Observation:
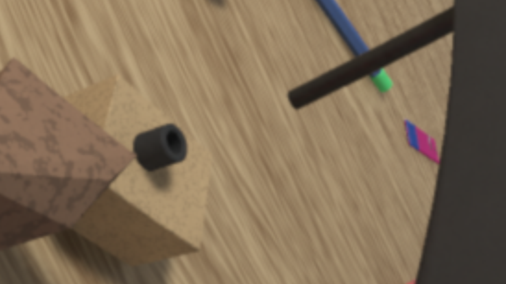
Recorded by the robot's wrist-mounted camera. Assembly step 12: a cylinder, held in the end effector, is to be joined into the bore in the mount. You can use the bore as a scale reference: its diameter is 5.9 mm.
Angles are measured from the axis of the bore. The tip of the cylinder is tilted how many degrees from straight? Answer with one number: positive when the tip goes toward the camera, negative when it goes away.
-3°

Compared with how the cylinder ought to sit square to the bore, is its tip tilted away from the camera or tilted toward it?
Away from the camera

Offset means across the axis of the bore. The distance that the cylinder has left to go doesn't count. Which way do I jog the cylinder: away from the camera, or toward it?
away

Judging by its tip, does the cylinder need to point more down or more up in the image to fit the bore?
up

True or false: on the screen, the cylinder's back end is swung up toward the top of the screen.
True
